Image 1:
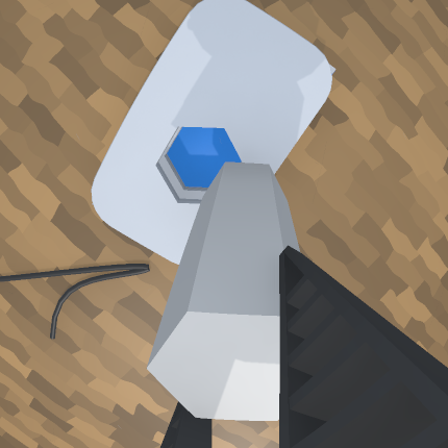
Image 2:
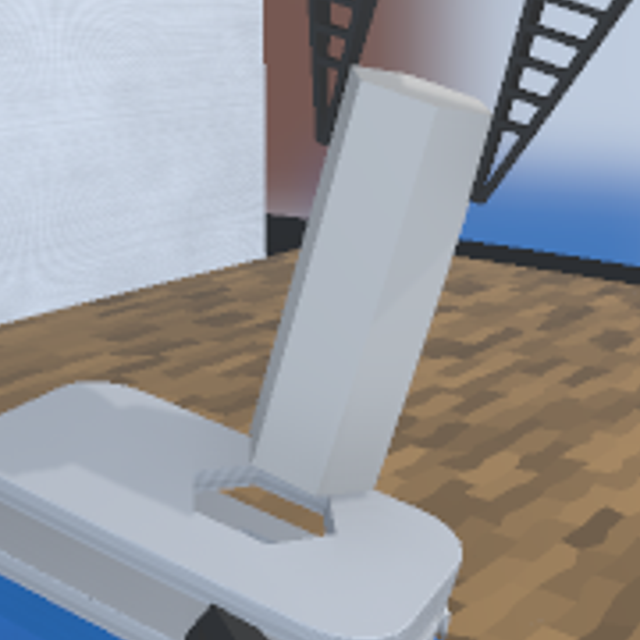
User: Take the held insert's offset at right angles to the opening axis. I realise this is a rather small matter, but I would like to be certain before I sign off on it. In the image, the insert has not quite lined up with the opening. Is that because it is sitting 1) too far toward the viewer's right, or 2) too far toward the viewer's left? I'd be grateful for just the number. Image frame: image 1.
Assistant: 1
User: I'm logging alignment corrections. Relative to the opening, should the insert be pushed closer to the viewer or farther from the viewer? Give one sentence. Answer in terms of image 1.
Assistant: It should be pushed closer to the viewer.
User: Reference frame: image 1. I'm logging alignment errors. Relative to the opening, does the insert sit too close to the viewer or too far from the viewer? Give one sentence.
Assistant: It sits too far from the viewer.
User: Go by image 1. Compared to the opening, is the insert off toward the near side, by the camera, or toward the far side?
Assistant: Toward the far side, 11.2 mm.
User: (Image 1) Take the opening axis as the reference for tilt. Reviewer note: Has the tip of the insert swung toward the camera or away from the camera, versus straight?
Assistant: The tip has swung 3° toward the camera.
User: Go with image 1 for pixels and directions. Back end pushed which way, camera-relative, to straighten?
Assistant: Toward the camera.
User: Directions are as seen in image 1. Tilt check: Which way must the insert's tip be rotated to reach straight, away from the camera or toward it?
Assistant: The tip must be rotated 3° away from the camera.
